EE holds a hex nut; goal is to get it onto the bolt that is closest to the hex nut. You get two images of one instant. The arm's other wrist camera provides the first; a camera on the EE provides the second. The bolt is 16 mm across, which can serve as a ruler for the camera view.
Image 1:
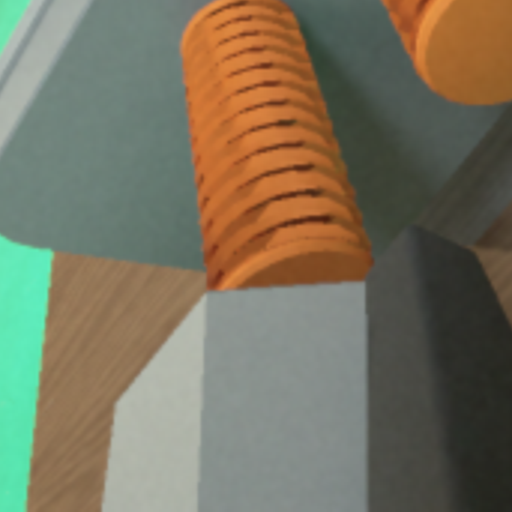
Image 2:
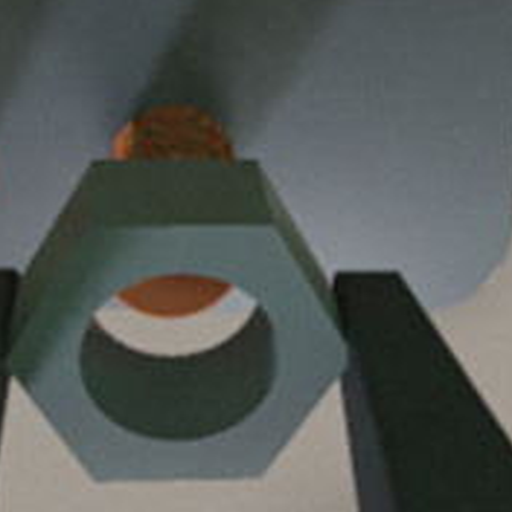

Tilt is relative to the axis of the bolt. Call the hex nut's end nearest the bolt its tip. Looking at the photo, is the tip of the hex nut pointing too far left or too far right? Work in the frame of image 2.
It's pointing too far left.

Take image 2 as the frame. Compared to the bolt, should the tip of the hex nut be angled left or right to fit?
Right.

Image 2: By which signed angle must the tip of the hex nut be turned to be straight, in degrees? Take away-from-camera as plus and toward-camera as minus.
+9°

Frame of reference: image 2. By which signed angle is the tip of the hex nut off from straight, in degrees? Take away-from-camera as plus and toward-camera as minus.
-9°

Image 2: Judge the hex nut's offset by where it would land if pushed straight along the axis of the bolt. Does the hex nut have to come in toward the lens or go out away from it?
in

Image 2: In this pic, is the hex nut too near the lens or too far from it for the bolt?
Too far
